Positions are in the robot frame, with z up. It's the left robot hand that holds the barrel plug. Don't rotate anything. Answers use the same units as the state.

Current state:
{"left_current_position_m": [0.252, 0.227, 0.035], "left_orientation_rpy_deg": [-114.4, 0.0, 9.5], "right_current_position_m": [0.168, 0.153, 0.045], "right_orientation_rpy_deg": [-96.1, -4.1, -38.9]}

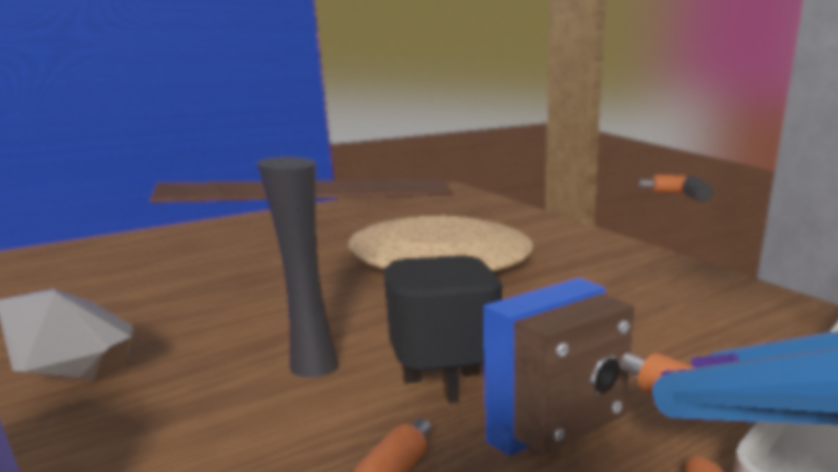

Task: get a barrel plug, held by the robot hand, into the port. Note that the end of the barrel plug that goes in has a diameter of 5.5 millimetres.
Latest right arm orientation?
[-96.1, -4.1, -38.9]

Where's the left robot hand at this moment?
[0.252, 0.227, 0.035]
